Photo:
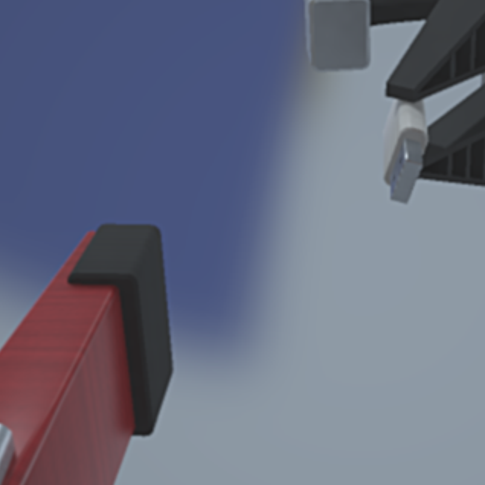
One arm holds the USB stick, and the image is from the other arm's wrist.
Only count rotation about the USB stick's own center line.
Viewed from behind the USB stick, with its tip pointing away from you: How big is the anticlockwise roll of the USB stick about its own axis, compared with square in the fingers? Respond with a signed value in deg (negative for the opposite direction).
+18.4

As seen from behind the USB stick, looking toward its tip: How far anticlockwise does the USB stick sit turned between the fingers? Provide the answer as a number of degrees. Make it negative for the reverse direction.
+18.4

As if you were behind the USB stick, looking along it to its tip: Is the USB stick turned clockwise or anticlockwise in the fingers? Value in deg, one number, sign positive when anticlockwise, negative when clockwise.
+18.4
